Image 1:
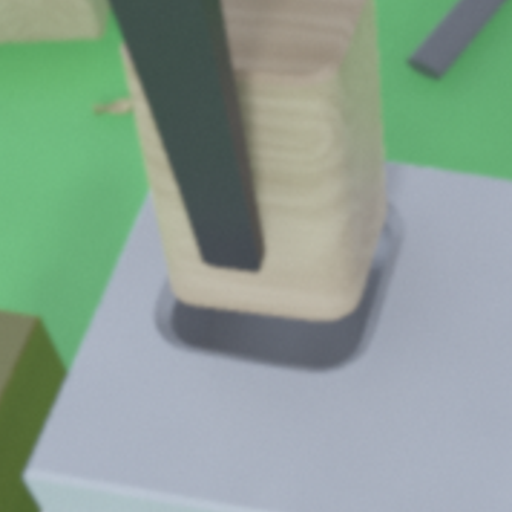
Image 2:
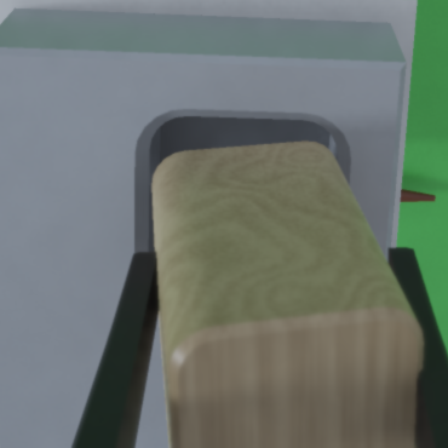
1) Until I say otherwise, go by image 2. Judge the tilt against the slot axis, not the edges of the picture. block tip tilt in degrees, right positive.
-9

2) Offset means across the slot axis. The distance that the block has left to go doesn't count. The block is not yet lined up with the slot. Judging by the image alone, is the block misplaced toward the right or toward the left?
Toward the right

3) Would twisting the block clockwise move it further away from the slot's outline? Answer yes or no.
No
